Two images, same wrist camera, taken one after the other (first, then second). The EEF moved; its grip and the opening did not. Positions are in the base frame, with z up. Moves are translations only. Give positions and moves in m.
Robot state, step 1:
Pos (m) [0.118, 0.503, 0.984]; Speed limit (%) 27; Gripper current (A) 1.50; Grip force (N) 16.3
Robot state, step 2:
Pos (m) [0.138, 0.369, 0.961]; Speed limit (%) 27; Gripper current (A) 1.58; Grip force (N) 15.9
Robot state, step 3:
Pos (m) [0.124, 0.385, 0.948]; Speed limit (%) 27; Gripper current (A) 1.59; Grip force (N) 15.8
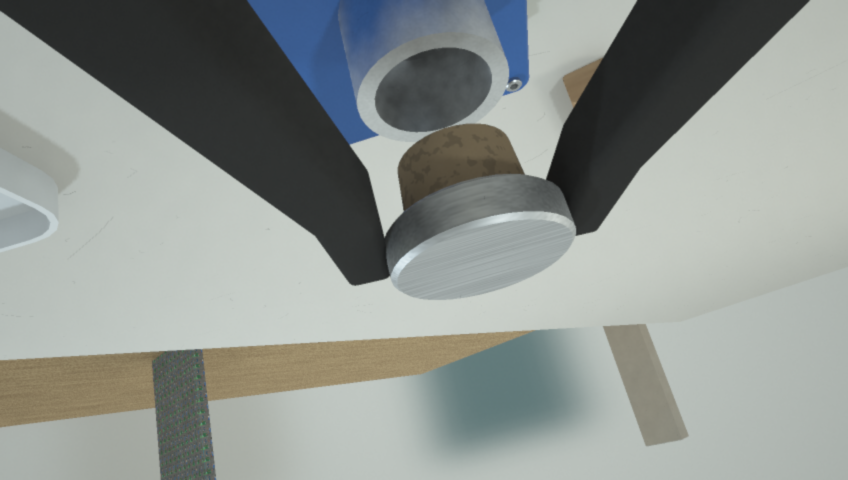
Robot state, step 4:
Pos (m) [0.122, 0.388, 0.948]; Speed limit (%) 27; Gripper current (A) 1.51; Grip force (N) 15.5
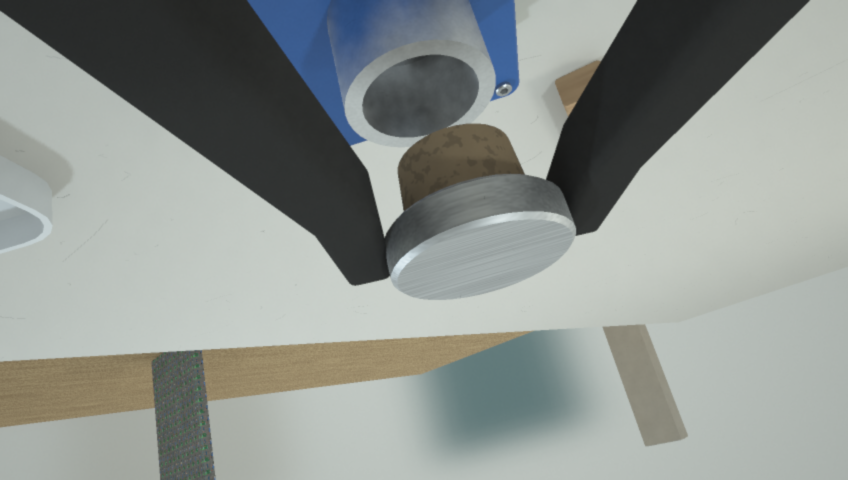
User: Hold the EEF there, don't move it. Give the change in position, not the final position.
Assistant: [0.000, 0.000, 0.000]
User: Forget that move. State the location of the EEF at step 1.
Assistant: [0.118, 0.503, 0.984]
